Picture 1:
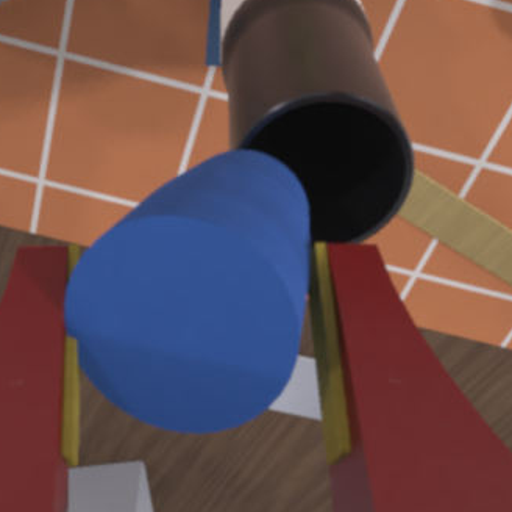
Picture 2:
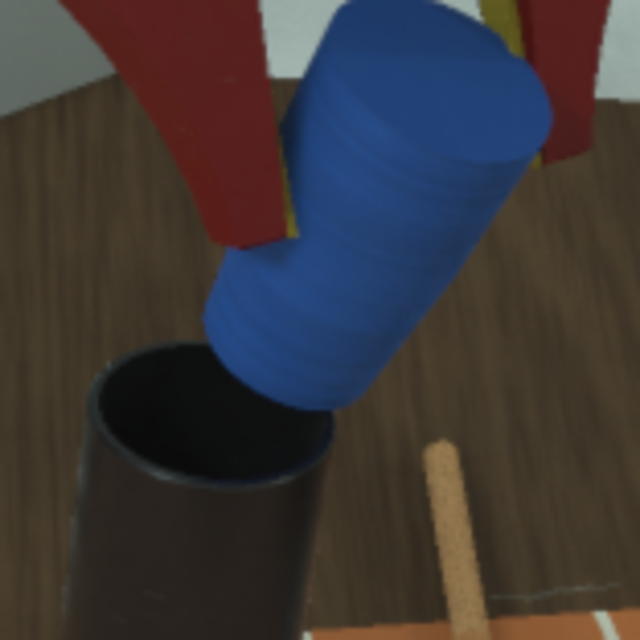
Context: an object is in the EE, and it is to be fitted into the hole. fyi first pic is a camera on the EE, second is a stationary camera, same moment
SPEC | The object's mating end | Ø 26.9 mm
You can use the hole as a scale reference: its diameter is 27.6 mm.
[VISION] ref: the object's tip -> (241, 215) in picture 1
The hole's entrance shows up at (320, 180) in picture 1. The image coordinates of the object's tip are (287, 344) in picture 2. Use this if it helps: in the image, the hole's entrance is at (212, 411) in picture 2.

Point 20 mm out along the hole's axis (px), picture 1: (333, 247)
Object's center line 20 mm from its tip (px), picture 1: (217, 257)
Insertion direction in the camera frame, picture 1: [0.09, -0.62, 0.78]
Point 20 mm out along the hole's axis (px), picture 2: (231, 273)
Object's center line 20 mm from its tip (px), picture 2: (354, 225)
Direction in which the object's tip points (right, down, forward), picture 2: [-0.37, 0.61, 0.70]
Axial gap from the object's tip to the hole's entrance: 3.5 mm
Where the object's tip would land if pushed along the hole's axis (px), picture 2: (283, 367)
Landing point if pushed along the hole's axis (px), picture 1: (241, 204)
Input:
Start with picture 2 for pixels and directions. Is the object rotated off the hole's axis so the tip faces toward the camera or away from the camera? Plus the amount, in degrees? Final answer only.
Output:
4° away
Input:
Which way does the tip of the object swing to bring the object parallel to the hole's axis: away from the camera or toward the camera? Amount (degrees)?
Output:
4° toward
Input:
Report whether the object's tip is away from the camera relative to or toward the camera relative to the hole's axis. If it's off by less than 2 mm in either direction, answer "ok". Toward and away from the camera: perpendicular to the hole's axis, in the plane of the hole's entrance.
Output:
Away
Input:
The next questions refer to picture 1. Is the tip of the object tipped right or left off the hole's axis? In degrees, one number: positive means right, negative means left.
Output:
9
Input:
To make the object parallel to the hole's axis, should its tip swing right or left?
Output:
Left
